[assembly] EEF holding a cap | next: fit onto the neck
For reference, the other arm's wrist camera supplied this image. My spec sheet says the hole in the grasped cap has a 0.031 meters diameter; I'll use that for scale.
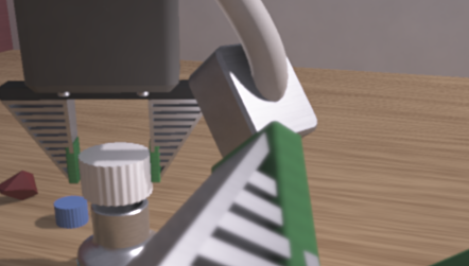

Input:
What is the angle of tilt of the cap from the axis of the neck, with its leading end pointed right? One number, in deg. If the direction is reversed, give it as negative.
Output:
0
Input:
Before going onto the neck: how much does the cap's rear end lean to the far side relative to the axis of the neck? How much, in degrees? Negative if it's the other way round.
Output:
0
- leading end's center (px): (117, 191)
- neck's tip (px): (119, 202)
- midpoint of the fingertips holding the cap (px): (116, 179)
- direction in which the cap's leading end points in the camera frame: [-0.01, 0.92, 0.38]
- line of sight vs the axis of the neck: 65°
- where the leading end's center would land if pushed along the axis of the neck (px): (118, 201)
